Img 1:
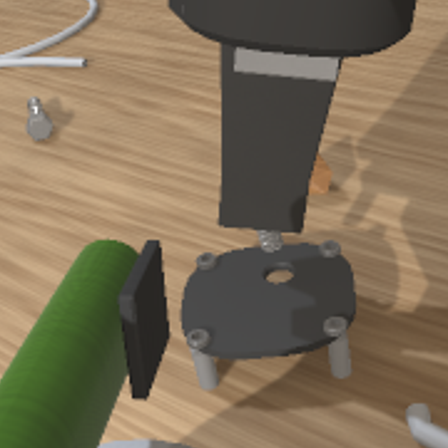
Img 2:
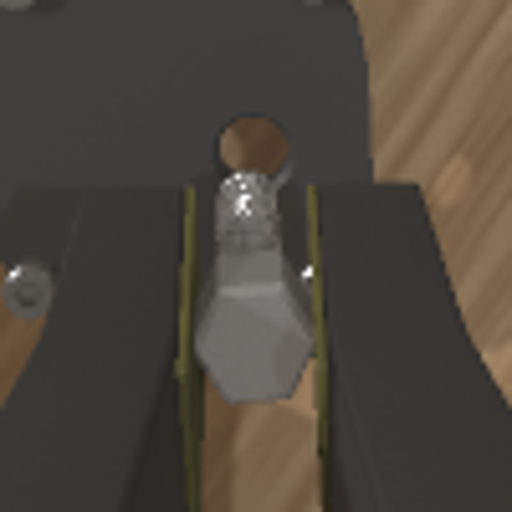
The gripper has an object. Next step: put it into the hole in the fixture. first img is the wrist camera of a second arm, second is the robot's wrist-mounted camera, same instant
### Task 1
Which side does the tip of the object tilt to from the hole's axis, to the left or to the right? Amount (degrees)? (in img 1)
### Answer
Unclear from this view: probably between 11 degrees left and 21 degrees right. I'd look again from closer, or from another side.
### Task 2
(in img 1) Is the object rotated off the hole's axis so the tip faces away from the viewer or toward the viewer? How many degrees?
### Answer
Hard to tell from this view: somewhere between 14 degrees toward and 18 degrees away. I'd look again from closer, or from another side.
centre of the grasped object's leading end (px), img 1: (272, 245)
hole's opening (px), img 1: (278, 272)
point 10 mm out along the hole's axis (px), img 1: (273, 241)
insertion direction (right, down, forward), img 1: [0.08, 0.88, 0.47]
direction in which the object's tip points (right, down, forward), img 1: [0.17, 0.89, 0.43]
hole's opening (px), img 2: (253, 154)
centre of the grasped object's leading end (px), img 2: (247, 199)
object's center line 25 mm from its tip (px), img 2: (254, 336)
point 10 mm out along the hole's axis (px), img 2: (252, 206)
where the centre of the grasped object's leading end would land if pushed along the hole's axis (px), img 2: (248, 151)
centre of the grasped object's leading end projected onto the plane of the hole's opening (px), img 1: (277, 273)
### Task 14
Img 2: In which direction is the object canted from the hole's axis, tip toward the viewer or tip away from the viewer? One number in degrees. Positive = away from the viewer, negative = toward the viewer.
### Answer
5
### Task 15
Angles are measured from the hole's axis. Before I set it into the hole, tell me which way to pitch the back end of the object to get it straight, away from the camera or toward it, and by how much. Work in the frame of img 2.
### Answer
Away from the camera by 5°
